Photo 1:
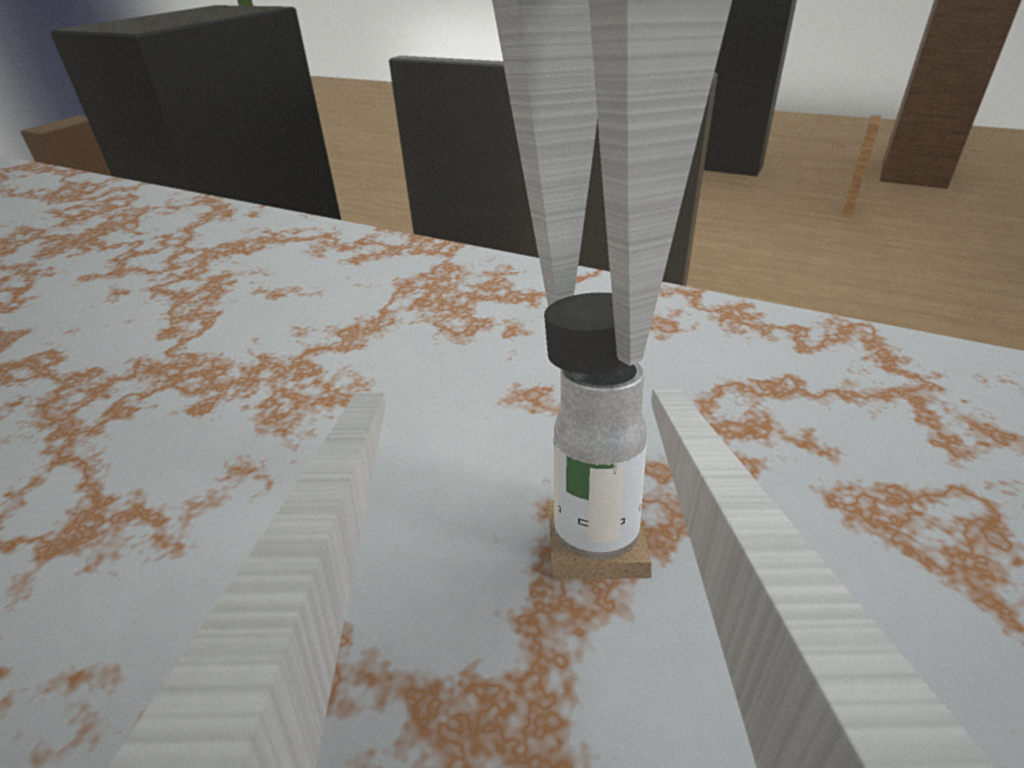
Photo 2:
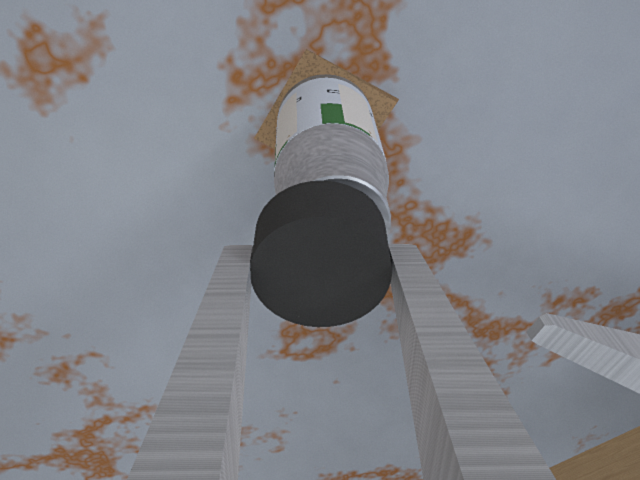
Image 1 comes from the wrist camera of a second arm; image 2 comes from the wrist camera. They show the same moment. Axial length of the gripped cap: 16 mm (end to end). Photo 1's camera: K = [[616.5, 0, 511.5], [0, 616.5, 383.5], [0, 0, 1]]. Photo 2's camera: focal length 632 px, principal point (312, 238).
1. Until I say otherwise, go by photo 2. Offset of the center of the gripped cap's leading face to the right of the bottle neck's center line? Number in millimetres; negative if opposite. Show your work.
Leading end at (320, 236), bottle neck at (336, 225)
Gap along the axis ≈ 5.0 mm
Pushed straight on, it lands at (319, 226)
Its miss has a component of 16.4 px to the left
Scale that way ≈ 3.76 px/mm
Offset = 16.4 / 3.76 = 4.4 mm
Answer: -4.4

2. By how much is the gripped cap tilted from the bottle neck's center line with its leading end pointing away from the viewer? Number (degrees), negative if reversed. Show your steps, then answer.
Leading end at (320, 236)
10 mm back along its center line: (320, 259)
If it were straight, that would be at (322, 257)
The difference has a component of 2.0 px away from the viewer
At about 3.36 px/mm, that's 2.0 / 3.36 = 0.6 mm
Its back end leans asin(0.6 / 10) = 3° that way, so its leading end points toward the viewer
Answer: -3

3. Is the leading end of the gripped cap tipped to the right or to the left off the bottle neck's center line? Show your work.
Leading end at (320, 236)
10 mm back along its center line: (320, 259)
If it were straight, that would be at (322, 257)
The difference has a component of 1.6 px to the left
At about 4.07 px/mm, that's 1.6 / 4.07 = 0.4 mm
Its back end leans asin(0.4 / 10) = 2° that way, so its leading end points to the right
Answer: Right

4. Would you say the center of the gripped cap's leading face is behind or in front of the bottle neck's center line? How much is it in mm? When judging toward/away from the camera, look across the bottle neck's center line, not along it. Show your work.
Photo 2: leading end at (320, 236), bottle neck at (336, 225)
Photo 1: leading end at (595, 352), bottle neck at (602, 369)
Let g be the gap along the axis, d the offset away from photo 2's camera, and s the offset to the right in photo 2
s ≈ -4.3 mm
In photo 2 it looks 2.2 mm out along the axis: 0.52 g + 0.85 d + 0.02 s = 2.2
In photo 1 it looks 6.0 mm out along the axis: 0.89 g - 0.31 d - 0.33 s = 6.0
Solving: g = 5.0 mm, d = -0.4 mm
Answer: In front, 0.4 mm

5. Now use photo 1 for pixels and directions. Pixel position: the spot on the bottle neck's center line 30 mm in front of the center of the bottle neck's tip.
(605, 288)

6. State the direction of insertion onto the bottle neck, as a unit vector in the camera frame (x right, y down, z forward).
[0.04, 0.88, 0.47]

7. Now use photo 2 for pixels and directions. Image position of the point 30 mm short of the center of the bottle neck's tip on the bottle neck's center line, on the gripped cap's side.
(344, 295)

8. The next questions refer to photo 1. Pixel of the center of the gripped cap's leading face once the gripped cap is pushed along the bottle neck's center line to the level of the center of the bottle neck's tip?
(594, 364)

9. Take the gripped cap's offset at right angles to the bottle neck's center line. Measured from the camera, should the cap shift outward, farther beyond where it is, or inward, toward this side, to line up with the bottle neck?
Inward

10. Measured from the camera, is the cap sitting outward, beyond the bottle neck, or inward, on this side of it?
Outward

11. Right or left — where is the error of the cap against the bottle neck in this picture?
Left
